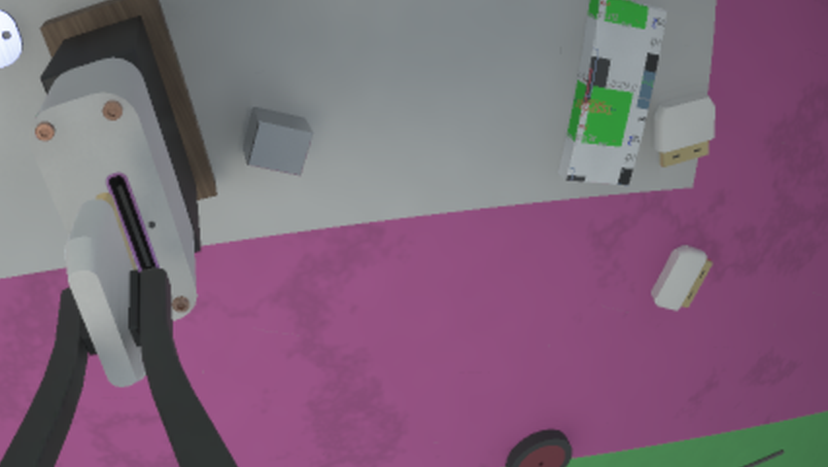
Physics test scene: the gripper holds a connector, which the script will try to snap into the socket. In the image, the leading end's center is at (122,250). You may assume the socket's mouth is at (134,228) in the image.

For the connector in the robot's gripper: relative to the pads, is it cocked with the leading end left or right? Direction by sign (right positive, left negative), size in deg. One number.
3

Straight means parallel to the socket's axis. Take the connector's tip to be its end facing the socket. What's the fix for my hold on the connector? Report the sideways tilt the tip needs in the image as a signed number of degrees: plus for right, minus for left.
-3°

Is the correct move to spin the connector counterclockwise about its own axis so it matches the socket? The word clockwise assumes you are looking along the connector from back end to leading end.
yes

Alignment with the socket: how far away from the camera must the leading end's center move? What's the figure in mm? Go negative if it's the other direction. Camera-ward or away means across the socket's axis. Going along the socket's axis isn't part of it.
4.1

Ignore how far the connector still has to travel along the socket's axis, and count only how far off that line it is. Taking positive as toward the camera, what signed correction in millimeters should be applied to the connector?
-4.1 mm
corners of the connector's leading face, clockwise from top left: (94,194), (110,190), (148,302), (133,305)
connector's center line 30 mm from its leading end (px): (105,325)
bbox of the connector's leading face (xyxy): [94, 190, 148, 305]
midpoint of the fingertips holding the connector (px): (115,283)
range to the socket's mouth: 18.5 cm
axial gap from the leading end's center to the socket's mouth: 19.1 mm
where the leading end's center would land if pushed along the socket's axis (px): (126,214)
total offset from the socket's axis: 4.8 mm
